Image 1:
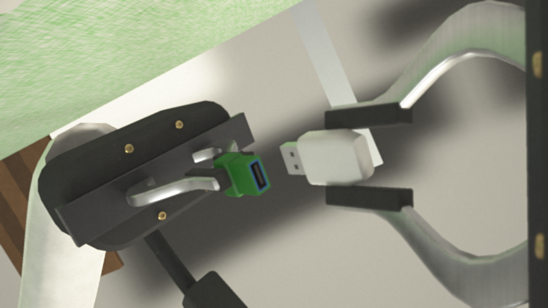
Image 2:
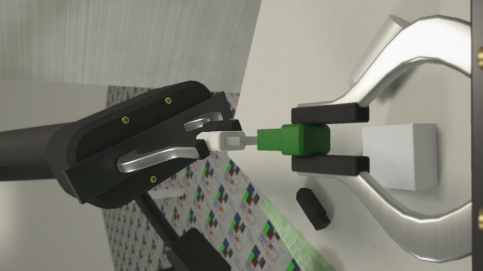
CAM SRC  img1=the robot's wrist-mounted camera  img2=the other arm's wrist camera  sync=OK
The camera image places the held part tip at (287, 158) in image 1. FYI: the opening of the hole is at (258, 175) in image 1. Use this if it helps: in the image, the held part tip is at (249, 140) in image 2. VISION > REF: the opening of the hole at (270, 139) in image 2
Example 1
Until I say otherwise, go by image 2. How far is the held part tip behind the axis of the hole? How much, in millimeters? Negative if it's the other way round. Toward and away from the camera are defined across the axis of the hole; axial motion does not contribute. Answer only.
8.5

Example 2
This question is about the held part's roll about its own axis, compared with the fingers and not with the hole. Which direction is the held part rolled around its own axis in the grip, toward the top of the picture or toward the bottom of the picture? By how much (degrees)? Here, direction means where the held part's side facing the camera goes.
Up, 25°
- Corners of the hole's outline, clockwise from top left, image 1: (249, 165), (257, 160), (267, 185), (259, 190)
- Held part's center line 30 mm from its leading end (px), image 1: (350, 157)
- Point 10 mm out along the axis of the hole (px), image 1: (273, 176)
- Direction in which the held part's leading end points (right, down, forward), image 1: [-0.68, 0.01, 0.74]
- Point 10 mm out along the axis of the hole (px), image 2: (254, 139)
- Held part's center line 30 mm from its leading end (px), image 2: (212, 141)
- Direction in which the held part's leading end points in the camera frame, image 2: [0.67, -0.01, -0.75]
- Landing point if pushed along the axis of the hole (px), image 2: (283, 140)
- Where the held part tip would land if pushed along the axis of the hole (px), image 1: (251, 158)

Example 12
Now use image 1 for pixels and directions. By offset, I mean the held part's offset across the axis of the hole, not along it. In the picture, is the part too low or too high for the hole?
It's too high in the picture.

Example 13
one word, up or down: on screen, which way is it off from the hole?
up
